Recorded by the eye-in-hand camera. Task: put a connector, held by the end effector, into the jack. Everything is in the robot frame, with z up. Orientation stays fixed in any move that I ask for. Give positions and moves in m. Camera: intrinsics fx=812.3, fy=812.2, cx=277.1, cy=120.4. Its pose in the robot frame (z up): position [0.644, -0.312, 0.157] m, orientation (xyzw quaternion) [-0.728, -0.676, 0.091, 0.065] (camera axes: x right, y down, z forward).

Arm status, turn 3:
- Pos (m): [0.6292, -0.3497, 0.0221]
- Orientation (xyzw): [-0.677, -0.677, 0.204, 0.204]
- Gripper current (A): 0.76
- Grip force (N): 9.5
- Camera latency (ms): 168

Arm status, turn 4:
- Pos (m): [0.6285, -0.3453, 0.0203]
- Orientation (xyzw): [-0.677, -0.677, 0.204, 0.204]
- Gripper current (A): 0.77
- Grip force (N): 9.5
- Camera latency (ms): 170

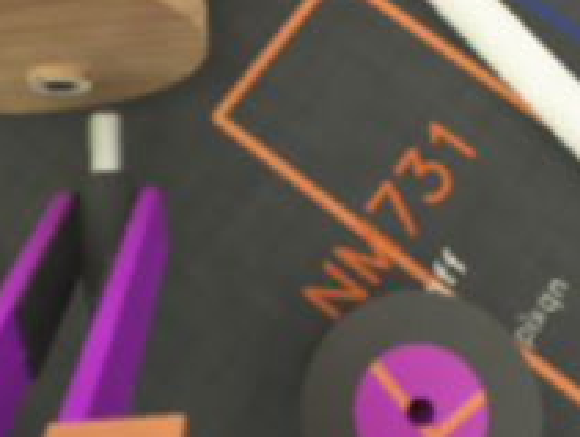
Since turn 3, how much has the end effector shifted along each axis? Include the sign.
[-0.0007, 0.0044, -0.0018]

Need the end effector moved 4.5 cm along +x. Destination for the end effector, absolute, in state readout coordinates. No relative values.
[0.6735, -0.3453, 0.0203]

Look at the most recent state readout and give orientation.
[-0.677, -0.677, 0.204, 0.204]
